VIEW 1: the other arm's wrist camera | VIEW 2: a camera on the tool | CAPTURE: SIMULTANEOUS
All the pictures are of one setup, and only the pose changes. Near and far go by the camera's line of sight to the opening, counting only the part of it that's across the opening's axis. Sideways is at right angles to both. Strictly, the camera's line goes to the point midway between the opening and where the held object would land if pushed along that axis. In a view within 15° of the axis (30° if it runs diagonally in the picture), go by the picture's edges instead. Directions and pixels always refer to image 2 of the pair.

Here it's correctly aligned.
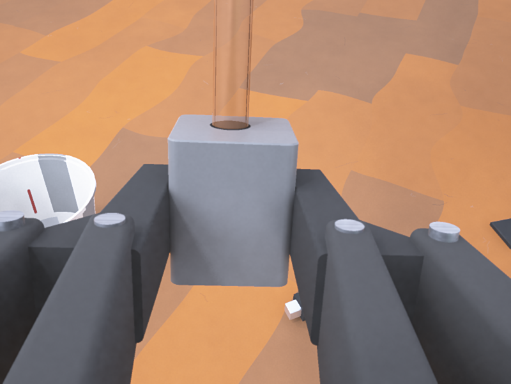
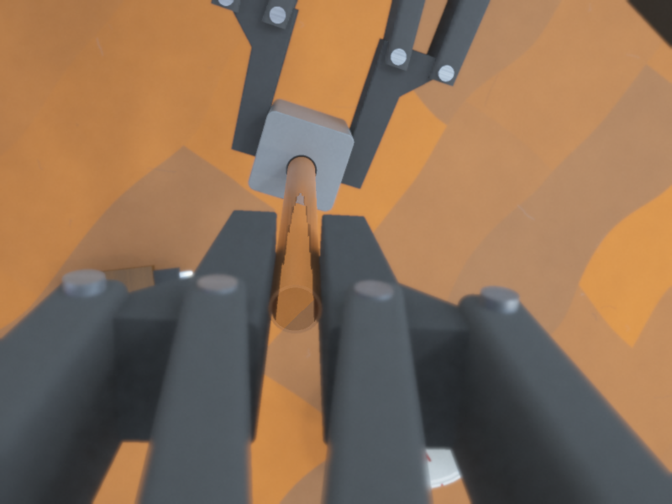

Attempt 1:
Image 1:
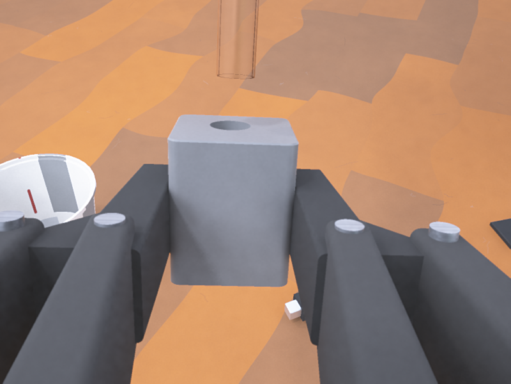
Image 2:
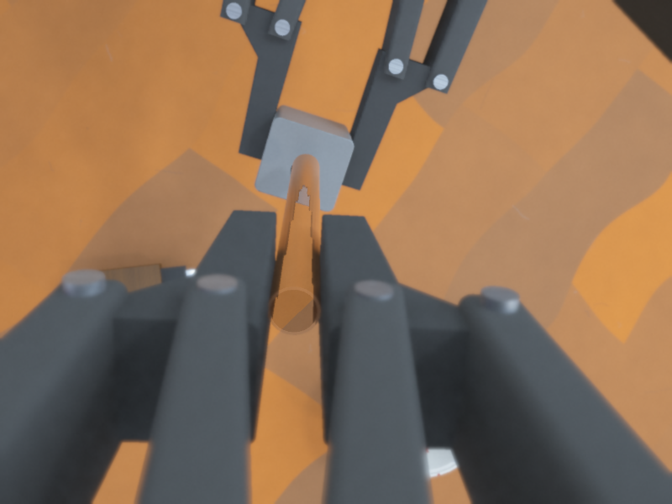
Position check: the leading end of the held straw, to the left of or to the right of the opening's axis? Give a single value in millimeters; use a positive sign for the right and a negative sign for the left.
0.5
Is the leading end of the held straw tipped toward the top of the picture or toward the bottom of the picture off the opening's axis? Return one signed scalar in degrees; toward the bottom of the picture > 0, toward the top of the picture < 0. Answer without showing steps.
-1
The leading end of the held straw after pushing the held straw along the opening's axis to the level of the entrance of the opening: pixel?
x=306, y=159
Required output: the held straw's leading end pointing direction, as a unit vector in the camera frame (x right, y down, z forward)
[-0.03, -0.34, 0.94]
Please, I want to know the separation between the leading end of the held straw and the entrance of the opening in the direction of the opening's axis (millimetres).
11.4

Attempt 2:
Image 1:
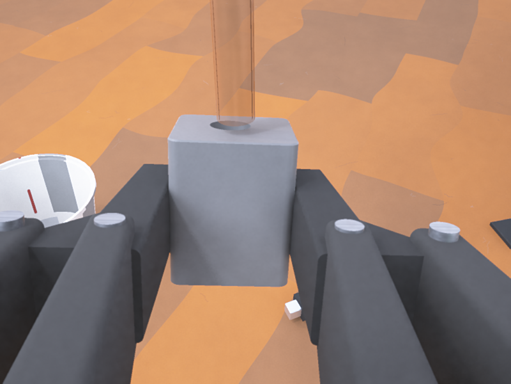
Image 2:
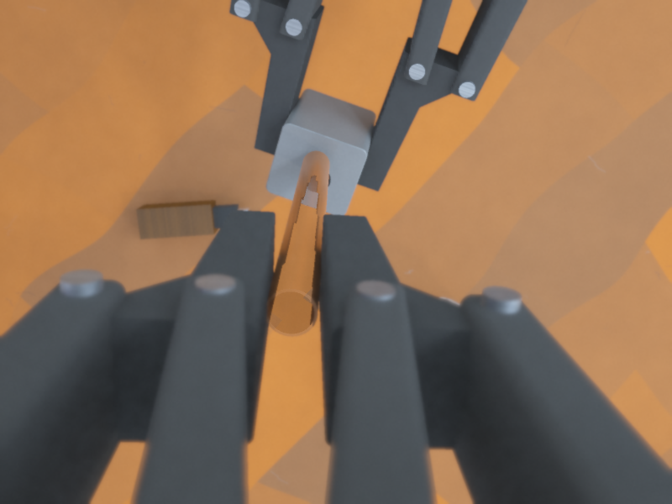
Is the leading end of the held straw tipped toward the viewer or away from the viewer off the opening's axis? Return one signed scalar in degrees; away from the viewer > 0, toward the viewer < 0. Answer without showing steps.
13
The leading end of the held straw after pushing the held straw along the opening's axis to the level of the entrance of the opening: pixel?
x=317, y=160
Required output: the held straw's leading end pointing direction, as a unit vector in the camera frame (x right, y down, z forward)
[0.01, -0.36, 0.93]
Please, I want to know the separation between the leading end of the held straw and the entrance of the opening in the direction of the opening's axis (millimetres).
3.1

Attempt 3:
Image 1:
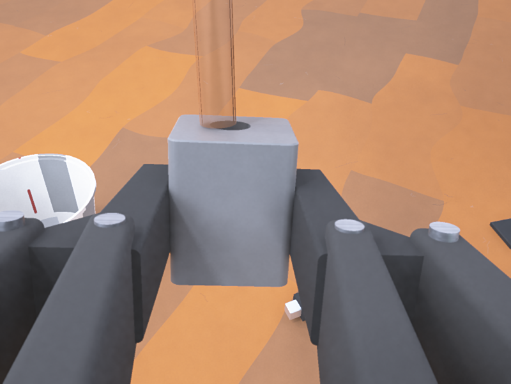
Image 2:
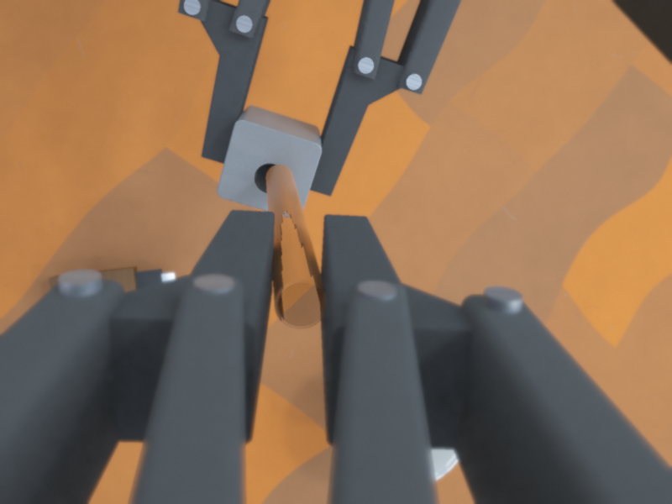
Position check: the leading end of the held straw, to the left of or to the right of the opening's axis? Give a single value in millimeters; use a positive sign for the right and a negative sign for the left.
3.0
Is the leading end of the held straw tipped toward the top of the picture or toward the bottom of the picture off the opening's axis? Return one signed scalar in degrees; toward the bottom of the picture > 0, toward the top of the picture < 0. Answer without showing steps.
2
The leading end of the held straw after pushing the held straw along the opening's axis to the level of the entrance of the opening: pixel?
x=279, y=177
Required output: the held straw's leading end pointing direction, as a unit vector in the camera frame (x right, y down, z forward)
[-0.12, -0.30, 0.95]
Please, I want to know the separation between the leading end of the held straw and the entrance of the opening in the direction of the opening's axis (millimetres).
0.7
